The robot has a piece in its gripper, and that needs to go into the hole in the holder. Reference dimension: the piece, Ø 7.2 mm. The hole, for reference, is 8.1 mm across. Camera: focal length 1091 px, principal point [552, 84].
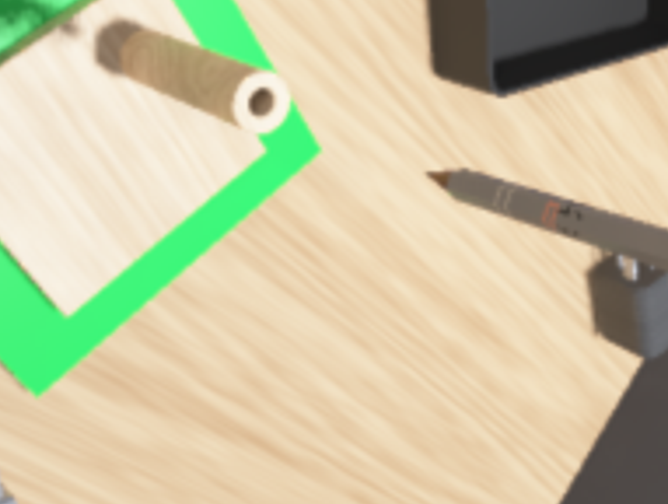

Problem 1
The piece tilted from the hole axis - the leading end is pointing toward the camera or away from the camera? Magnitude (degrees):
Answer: 1° away
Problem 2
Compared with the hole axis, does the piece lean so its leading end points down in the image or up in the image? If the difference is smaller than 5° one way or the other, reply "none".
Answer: none
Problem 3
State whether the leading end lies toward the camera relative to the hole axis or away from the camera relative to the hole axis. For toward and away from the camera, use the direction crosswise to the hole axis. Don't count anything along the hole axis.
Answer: Toward
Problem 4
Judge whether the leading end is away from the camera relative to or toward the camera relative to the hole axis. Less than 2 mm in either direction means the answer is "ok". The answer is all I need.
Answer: Toward
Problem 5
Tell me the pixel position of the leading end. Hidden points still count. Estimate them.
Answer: [426, 173]
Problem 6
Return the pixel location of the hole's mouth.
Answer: [262, 103]
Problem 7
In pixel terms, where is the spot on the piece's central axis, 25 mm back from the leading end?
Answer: [505, 198]
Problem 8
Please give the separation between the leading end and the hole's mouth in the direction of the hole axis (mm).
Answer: 72.1
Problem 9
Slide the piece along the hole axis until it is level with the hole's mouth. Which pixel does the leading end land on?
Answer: [252, 102]
